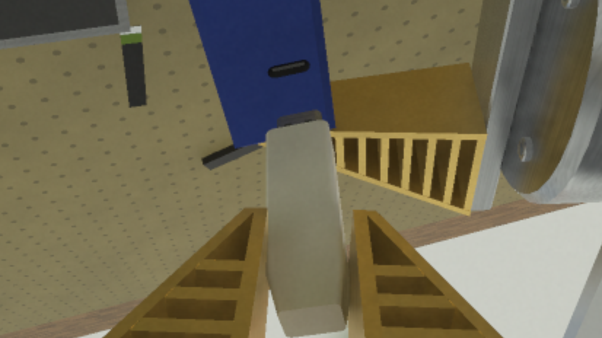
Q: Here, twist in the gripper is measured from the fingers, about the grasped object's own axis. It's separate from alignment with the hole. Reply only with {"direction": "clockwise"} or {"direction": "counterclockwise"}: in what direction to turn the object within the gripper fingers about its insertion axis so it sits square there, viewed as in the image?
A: {"direction": "clockwise"}

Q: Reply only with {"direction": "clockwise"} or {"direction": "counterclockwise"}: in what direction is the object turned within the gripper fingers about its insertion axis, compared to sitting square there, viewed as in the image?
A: {"direction": "counterclockwise"}

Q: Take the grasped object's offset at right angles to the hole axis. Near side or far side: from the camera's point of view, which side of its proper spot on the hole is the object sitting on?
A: Near side

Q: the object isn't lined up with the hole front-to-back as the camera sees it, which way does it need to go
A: back, away from the camera

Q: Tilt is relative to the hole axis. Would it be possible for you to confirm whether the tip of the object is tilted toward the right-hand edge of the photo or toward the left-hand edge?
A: It is tilted toward the right-hand edge.

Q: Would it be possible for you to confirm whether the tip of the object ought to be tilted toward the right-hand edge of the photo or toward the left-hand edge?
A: It ought to be tilted toward the left-hand edge.

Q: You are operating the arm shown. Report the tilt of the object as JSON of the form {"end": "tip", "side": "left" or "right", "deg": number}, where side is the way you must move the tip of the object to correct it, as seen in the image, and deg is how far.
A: {"end": "tip", "side": "left", "deg": 5}

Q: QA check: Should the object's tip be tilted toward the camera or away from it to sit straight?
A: The tip should be tilted 3° toward the camera.

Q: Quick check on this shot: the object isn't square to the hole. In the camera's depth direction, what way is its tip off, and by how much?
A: Away from the camera, 3°

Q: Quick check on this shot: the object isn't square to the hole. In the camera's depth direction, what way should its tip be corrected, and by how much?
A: Toward the camera, 3°
